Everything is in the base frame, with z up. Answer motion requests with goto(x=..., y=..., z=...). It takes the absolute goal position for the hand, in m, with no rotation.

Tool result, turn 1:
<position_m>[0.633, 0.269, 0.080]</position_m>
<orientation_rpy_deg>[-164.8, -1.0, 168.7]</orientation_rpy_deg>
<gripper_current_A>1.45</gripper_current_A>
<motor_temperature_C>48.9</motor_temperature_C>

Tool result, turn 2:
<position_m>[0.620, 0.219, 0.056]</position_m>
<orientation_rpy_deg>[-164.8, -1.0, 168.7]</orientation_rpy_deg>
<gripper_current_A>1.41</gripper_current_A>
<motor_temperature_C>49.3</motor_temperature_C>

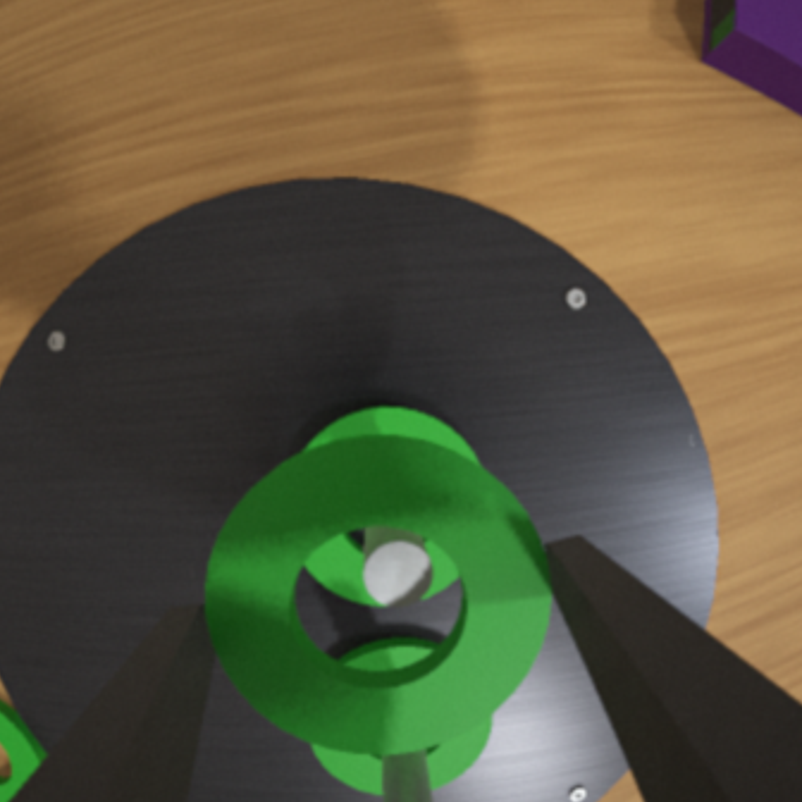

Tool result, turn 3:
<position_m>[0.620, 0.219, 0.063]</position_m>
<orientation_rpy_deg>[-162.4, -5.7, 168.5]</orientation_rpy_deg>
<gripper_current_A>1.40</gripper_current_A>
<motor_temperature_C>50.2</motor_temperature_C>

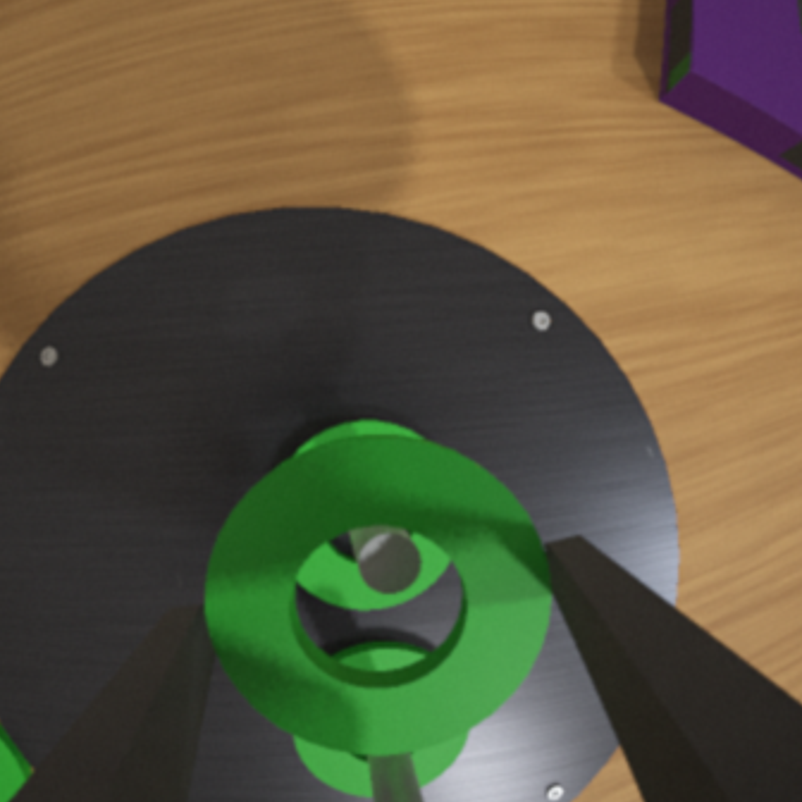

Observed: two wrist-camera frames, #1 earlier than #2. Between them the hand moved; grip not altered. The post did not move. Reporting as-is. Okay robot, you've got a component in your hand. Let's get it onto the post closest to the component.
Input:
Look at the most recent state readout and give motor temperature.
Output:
50.2 C

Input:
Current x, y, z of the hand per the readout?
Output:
[0.620, 0.219, 0.063]
